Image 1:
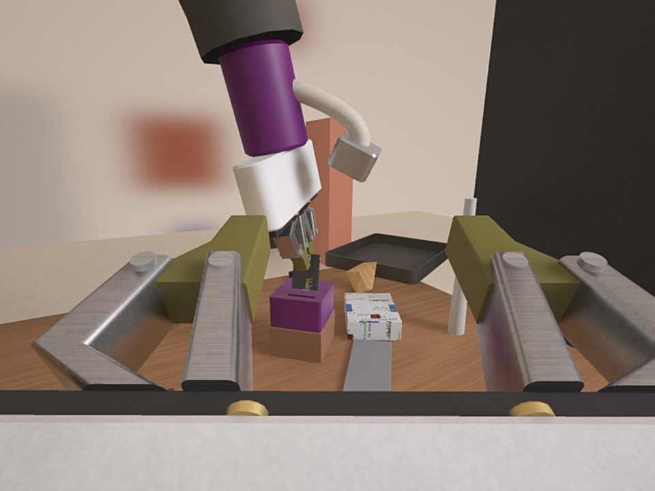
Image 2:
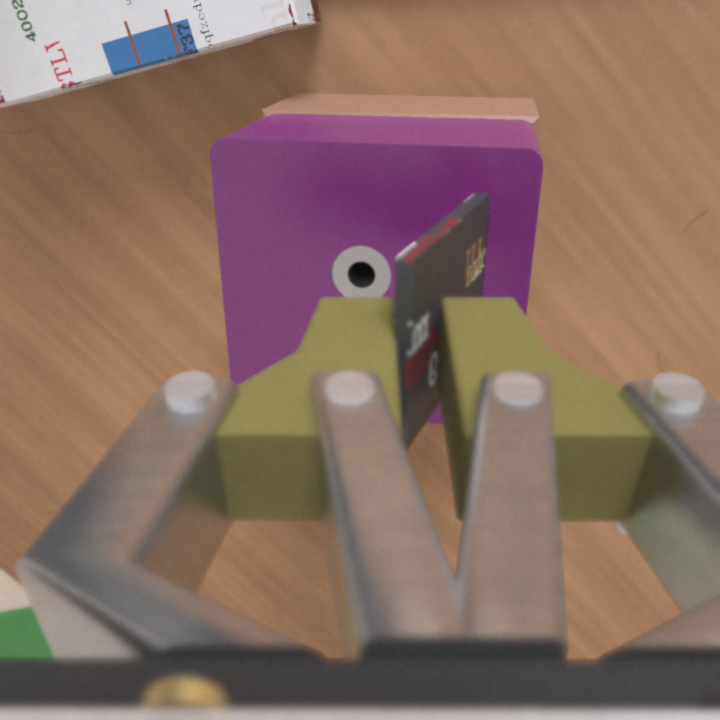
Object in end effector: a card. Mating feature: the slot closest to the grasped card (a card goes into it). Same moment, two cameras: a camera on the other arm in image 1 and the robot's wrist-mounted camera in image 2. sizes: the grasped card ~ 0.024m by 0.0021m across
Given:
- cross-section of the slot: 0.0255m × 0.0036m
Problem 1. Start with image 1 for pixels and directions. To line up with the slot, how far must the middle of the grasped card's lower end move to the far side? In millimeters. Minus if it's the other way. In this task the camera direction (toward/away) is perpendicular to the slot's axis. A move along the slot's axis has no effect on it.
1.9
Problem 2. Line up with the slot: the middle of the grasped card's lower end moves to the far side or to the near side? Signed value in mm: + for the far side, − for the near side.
1.9
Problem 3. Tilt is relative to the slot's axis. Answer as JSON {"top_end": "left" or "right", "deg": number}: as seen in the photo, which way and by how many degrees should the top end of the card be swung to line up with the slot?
{"top_end": "left", "deg": 4}
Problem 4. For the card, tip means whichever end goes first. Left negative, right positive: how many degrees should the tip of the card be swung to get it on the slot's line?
4°
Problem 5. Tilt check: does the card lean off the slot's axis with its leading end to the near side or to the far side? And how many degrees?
13 degrees to the near side
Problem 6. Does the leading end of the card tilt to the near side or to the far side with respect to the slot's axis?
near side
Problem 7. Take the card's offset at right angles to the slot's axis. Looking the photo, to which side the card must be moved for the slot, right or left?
Left
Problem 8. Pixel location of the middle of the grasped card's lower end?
[304, 289]
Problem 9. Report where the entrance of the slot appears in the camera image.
[300, 296]
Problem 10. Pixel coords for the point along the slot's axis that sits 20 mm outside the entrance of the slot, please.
[300, 275]
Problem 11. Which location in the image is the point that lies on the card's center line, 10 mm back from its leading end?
[305, 278]
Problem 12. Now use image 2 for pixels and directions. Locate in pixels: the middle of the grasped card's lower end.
[476, 272]
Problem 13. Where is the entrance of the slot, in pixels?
[471, 281]
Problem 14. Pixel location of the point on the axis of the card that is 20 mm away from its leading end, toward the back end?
[434, 321]
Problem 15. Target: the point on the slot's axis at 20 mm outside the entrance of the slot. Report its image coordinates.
[466, 331]
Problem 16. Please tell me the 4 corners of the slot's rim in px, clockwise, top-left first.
[466, 202], [489, 203], [477, 353], [455, 351]
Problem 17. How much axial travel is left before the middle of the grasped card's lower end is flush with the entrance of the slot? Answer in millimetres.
7.2 mm
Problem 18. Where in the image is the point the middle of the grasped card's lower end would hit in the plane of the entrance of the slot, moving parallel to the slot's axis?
[478, 257]
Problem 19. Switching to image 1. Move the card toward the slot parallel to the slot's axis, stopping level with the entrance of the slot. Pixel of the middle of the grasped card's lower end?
[304, 296]
